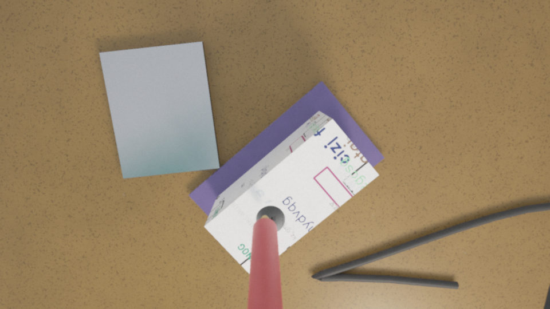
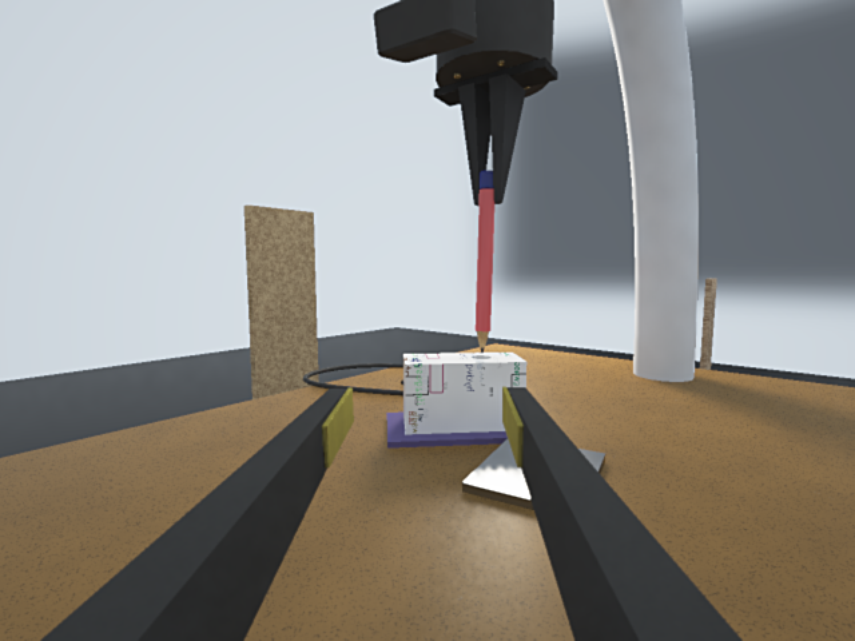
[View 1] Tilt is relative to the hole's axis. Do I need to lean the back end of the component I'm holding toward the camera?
Yes.
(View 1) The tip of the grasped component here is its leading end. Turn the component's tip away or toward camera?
away
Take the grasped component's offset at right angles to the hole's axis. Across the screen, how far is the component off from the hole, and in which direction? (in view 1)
2.9 mm to the left
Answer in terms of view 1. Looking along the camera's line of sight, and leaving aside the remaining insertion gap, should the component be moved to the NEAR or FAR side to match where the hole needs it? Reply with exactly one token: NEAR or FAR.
FAR
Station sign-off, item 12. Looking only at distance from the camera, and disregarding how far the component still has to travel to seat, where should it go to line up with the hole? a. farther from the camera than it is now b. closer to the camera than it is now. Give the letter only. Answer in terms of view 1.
a
